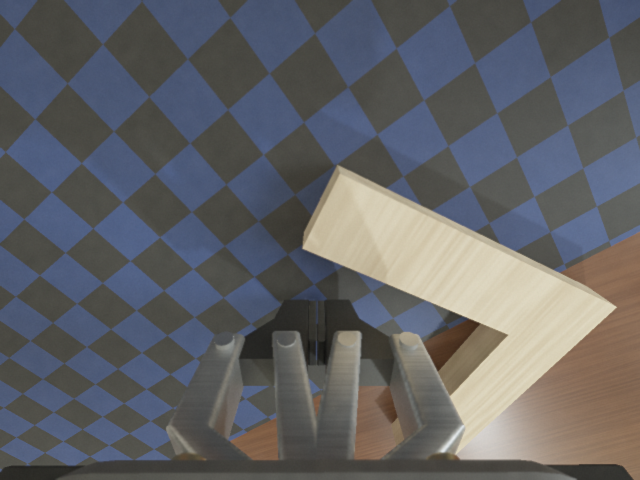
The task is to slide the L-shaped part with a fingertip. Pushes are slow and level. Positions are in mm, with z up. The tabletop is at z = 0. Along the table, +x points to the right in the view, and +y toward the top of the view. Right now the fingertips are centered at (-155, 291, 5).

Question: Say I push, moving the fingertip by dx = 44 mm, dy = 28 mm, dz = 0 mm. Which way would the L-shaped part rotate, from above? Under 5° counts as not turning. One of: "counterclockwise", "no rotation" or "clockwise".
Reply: clockwise

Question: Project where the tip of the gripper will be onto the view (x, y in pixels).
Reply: (478, 228)

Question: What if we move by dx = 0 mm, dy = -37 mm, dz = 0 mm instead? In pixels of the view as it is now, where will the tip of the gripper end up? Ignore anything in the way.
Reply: (317, 393)

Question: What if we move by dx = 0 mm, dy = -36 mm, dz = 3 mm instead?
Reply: (317, 400)
